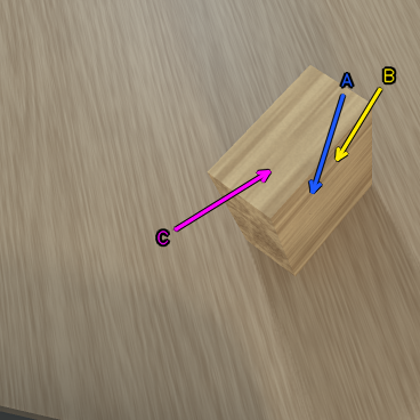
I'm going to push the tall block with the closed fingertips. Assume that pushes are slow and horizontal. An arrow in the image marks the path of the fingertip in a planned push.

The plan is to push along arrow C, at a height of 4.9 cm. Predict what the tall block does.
It slides along with almost no turn.
